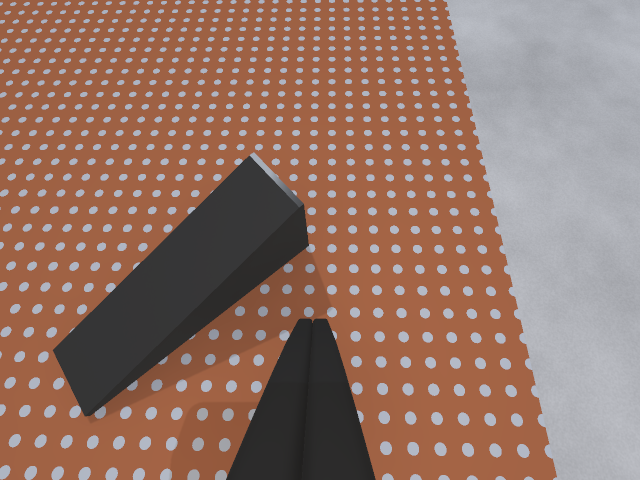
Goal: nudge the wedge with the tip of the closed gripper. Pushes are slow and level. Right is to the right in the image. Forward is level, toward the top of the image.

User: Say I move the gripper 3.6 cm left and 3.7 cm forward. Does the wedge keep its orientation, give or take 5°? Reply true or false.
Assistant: false

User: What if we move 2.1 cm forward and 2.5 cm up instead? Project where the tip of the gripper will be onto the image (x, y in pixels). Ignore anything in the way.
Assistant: (311, 256)
